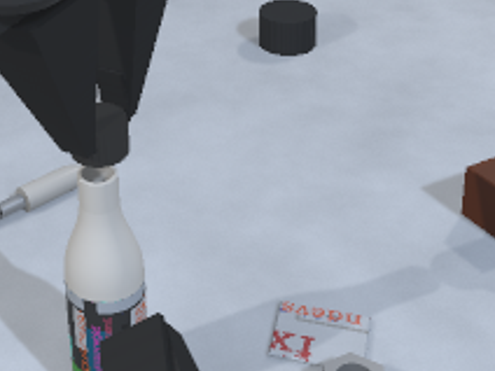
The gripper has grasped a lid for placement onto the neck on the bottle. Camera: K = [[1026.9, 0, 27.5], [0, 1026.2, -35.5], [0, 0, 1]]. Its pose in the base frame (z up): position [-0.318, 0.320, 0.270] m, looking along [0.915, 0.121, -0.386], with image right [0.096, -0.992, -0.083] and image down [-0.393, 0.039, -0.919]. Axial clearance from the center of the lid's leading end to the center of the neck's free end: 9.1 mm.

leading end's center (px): [99, 149]
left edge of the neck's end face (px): [76, 173]
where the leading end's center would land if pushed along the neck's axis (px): [101, 175]
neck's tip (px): [97, 172]
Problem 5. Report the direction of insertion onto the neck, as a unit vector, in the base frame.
[0.00, 0.00, -1.00]
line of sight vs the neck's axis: 56°
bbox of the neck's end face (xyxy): [76, 161, 118, 184]
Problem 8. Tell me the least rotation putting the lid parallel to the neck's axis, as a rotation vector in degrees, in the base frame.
[1, 2, 0]
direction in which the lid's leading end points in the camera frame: [0.11, 0.90, 0.42]
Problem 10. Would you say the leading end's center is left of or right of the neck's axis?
right
